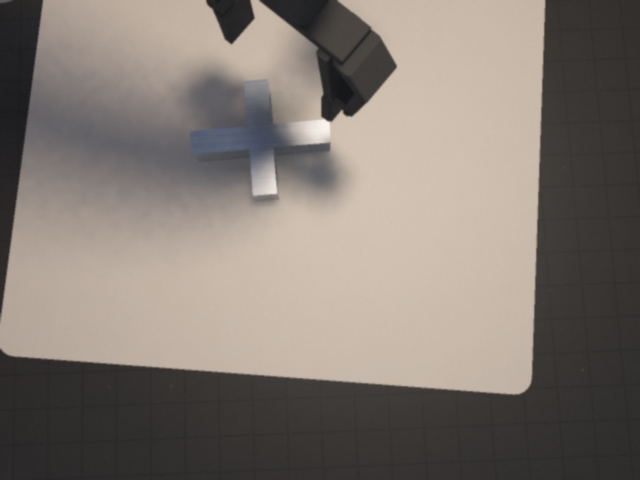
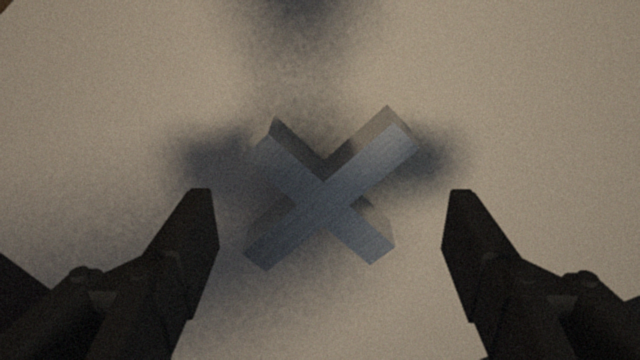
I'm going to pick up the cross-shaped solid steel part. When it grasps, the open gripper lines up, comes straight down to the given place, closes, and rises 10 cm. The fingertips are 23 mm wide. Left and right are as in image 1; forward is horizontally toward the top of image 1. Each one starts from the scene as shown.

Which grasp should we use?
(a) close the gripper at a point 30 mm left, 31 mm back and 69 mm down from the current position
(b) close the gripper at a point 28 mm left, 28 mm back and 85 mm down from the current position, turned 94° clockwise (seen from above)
(b)

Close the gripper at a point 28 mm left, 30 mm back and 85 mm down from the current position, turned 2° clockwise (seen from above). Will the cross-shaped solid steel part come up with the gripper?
Yes

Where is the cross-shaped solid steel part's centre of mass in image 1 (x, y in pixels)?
(262, 141)

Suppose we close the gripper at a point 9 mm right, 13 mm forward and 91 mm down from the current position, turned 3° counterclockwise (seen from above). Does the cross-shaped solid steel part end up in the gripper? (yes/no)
no

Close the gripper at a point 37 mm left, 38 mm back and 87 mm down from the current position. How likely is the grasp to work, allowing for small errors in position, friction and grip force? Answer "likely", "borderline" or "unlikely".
borderline

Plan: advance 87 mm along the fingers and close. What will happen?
A finger hits the cross-shaped solid steel part on the way in.

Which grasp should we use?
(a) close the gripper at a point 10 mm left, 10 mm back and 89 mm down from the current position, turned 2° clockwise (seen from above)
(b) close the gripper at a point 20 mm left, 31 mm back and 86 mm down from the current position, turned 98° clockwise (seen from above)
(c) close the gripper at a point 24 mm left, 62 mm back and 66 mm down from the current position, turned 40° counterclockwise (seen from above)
(b)

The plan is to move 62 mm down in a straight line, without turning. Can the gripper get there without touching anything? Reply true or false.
true
